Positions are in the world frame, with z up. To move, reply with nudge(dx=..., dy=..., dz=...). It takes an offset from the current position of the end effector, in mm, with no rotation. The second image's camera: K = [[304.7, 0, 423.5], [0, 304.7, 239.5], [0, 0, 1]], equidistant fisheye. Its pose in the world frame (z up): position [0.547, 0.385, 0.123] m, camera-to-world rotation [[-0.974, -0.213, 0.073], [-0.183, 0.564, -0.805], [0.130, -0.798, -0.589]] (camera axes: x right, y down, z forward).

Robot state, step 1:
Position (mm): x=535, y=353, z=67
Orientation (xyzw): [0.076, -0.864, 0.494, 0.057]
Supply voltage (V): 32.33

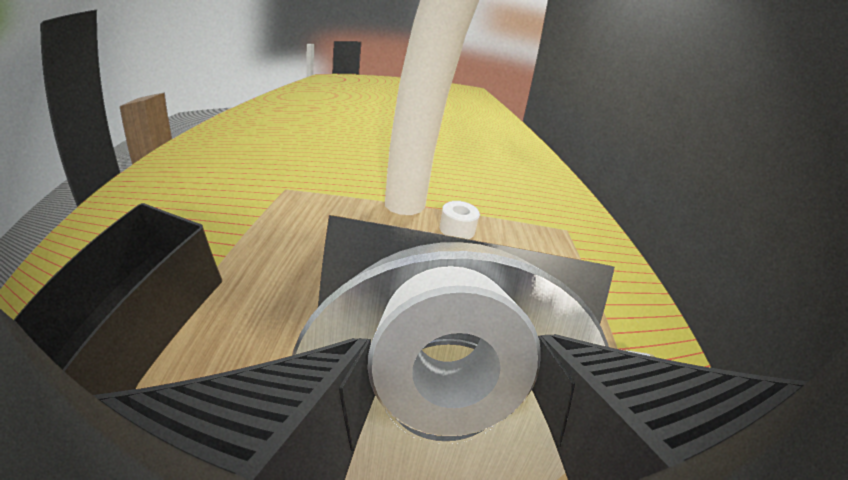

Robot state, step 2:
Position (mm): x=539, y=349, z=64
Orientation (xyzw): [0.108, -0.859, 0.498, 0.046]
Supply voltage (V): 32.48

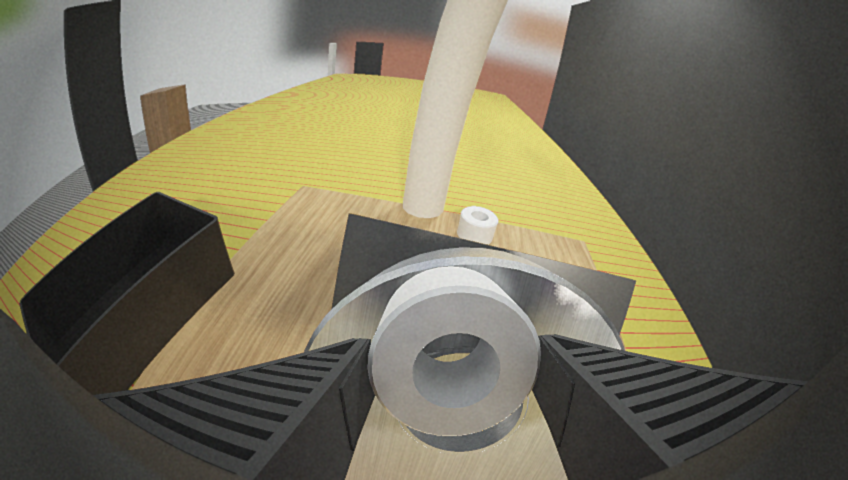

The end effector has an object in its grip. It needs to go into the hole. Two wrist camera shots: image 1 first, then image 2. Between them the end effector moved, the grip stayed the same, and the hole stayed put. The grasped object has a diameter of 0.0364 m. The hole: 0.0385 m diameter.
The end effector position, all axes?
x=539, y=349, z=64
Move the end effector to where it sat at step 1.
nudge(dx=-4, dy=4, dz=3)
